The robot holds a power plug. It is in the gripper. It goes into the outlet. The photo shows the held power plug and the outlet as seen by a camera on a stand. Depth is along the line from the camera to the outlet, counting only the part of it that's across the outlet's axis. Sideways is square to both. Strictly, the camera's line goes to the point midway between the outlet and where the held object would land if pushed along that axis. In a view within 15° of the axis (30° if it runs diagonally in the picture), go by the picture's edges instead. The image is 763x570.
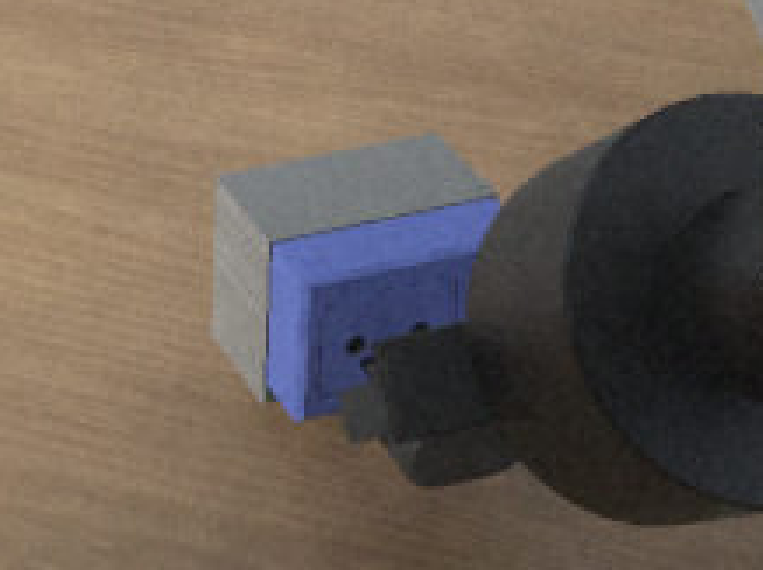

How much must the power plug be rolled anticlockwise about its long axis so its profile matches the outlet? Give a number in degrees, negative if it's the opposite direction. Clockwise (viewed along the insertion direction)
0
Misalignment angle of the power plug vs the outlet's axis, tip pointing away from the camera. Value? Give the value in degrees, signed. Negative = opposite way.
1
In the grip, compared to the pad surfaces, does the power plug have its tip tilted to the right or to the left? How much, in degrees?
Right, 2°
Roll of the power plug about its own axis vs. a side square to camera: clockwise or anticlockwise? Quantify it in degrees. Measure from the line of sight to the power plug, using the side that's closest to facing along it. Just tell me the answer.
Clockwise, 33°
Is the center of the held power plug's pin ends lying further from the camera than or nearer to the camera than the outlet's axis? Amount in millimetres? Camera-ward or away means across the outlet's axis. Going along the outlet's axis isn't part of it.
Further, 0.8 mm
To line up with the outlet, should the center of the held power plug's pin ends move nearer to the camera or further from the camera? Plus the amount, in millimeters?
Nearer, 0.8 mm
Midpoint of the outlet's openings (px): (388, 338)
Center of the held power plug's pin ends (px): (399, 355)
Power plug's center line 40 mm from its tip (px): (465, 440)
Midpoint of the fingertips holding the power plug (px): (427, 399)
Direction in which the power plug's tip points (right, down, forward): [-0.30, -0.51, 0.81]
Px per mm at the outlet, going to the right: 3.7
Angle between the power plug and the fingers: 41°
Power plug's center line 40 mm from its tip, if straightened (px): (470, 439)
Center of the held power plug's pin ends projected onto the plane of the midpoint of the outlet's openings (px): (388, 341)
